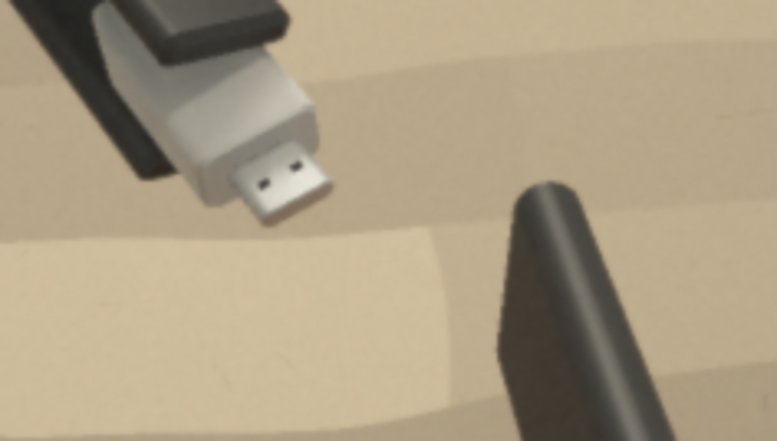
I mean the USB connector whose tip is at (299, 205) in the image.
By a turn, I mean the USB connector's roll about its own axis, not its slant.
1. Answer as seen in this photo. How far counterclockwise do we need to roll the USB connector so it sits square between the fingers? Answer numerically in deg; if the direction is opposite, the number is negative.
-20

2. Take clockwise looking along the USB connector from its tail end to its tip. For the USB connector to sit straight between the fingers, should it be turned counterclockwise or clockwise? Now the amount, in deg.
20 degrees counterclockwise

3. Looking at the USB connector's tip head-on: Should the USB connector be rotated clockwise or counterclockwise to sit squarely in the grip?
clockwise
